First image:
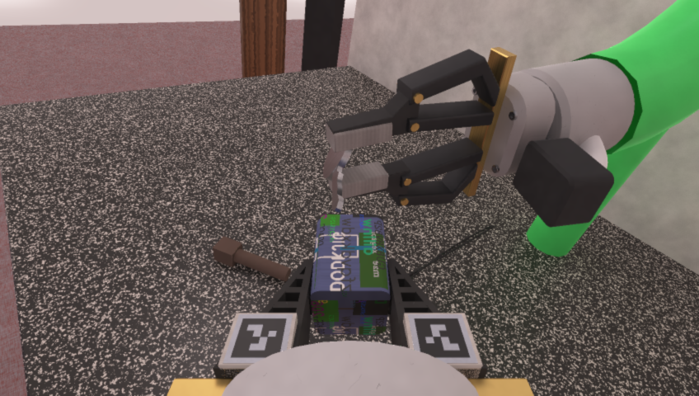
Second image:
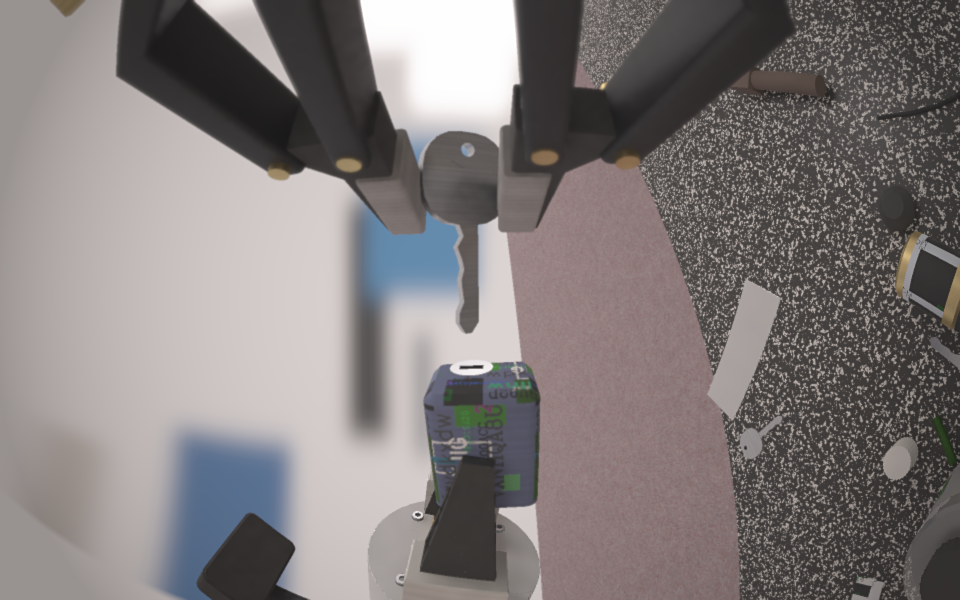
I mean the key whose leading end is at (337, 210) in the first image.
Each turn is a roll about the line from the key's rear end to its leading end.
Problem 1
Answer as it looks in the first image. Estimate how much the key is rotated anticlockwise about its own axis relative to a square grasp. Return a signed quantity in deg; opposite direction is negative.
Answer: -31.4
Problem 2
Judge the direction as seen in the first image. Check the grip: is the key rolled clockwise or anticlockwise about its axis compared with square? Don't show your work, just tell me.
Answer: clockwise
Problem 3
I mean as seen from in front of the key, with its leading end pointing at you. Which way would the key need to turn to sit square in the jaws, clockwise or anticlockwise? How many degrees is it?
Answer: 31.4° anticlockwise
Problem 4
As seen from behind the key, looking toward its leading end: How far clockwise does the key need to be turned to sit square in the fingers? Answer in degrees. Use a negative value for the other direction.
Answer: +31.4
